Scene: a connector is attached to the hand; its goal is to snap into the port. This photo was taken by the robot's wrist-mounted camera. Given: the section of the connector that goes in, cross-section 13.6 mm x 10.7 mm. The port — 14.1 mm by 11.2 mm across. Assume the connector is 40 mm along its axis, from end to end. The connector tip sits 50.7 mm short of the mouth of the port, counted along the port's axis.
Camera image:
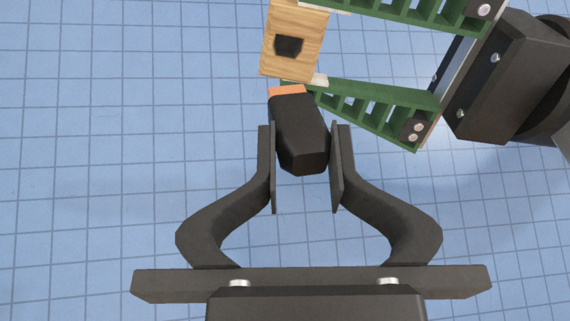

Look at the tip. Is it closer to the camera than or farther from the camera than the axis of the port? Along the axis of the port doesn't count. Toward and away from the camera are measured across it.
closer

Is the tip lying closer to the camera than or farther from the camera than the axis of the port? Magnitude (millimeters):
1.9 mm closer

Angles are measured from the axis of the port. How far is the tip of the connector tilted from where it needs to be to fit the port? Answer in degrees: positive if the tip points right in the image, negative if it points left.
-10°

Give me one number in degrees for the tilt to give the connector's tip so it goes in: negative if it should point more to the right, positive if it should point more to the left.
-10°

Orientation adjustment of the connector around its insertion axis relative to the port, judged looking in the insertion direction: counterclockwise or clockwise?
clockwise

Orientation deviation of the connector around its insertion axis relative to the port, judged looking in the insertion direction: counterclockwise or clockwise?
counterclockwise
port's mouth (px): (287, 46)
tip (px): (285, 97)
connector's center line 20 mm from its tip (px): (296, 127)
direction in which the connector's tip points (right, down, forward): [-0.19, -0.65, 0.73]
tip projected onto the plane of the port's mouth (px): (284, 43)
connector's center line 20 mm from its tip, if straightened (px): (286, 127)
